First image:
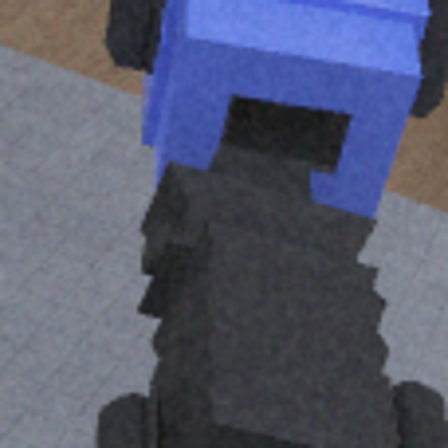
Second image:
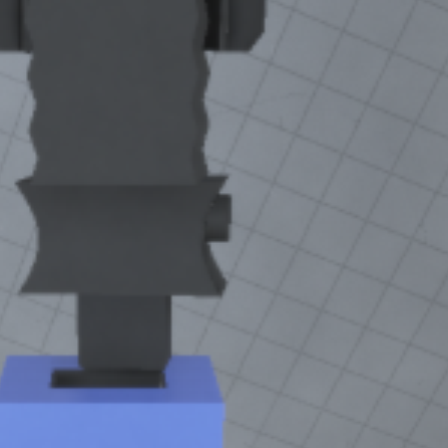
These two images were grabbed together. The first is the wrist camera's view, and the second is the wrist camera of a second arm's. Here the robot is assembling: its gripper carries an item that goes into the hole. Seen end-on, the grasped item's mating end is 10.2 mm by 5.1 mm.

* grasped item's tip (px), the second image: [125, 364]
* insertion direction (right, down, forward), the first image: [-0.01, -0.72, 0.69]
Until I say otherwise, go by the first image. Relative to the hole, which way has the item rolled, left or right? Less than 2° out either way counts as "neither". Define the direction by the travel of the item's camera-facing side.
right
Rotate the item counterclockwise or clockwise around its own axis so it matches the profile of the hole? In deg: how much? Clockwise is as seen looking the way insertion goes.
9.0° counterclockwise
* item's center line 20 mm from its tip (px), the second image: [124, 188]
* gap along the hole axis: 0.3 mm
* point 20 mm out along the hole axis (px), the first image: [292, 256]
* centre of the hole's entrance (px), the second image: [108, 378]
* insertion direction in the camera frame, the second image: [0.00, 0.93, 0.36]
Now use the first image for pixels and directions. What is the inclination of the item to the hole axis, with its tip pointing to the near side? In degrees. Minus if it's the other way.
+2.2
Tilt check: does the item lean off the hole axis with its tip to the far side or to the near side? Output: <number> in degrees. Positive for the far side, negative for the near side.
-2.2
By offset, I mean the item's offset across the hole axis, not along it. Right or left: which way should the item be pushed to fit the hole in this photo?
It should be pushed to the right.
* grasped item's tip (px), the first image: [255, 171]
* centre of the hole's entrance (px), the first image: [284, 135]
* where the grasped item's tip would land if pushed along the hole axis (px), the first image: [255, 169]
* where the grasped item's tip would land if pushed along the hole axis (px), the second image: [125, 366]
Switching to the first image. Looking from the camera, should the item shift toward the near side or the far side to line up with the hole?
Near side
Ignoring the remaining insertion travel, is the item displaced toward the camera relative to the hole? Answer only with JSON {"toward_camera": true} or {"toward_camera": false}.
{"toward_camera": false}
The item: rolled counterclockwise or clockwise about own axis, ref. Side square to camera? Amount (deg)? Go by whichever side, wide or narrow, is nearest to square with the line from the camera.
23.4° clockwise
